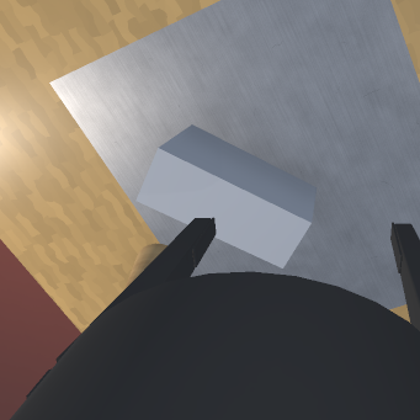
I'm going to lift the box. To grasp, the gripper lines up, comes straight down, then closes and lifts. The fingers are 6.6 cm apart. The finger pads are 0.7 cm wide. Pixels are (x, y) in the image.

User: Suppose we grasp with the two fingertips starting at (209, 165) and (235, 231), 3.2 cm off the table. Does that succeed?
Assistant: No.
